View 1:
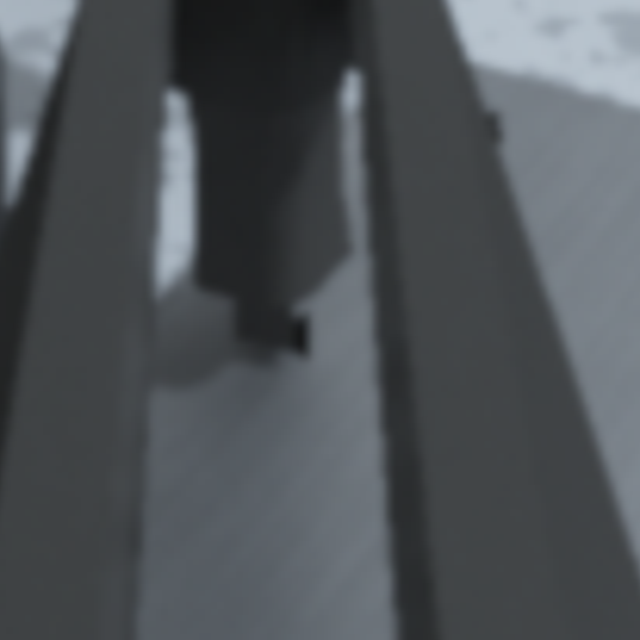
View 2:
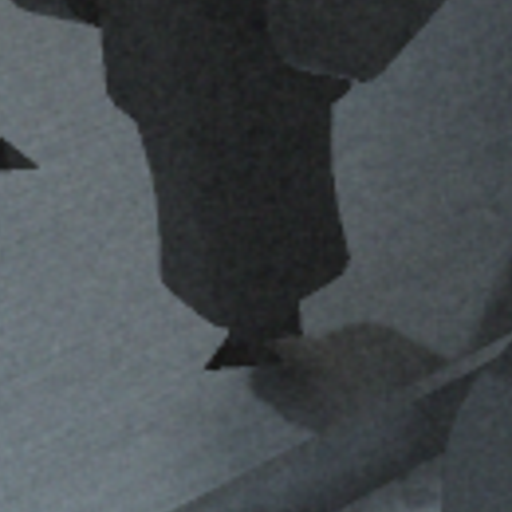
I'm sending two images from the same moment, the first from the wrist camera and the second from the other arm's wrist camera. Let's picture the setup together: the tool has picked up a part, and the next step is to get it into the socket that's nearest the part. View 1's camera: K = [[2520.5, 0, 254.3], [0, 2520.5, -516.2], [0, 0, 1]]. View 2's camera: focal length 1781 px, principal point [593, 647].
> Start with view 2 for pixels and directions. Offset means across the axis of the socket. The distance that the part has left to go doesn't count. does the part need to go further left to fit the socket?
yes

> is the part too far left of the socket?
no

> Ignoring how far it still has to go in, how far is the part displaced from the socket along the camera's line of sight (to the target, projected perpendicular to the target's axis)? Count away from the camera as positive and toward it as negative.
+1.3 mm

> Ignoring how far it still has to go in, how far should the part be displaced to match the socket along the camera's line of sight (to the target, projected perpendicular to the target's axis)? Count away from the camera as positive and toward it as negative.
-1.3 mm

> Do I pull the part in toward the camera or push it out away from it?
Pull it in toward the camera, 1.3 mm.

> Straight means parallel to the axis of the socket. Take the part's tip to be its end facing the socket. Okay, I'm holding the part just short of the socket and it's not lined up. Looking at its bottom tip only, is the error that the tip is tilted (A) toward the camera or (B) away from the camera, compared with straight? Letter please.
B
